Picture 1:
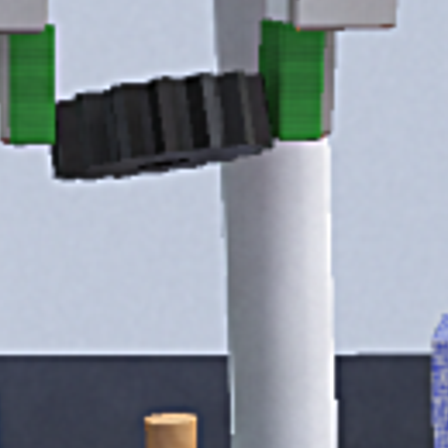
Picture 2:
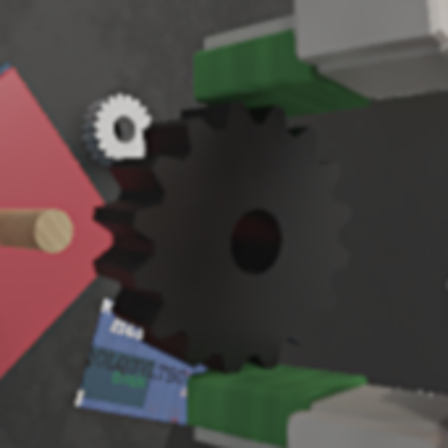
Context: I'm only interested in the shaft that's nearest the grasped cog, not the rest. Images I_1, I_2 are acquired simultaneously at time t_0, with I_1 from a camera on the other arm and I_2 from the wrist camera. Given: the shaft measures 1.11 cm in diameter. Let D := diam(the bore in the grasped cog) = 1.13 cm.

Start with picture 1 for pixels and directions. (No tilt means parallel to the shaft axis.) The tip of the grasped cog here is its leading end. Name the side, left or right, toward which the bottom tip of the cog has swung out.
right
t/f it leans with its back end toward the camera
false
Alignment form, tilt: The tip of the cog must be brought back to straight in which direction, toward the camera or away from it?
The tip must be brought back 8° away from the camera.
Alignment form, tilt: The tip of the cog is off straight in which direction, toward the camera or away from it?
The tip is off straight by 8° toward the camera.
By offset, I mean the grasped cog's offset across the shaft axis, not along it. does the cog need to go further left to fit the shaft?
yes
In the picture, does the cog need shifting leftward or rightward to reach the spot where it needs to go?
It needs shifting leftward.
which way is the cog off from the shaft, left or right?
right
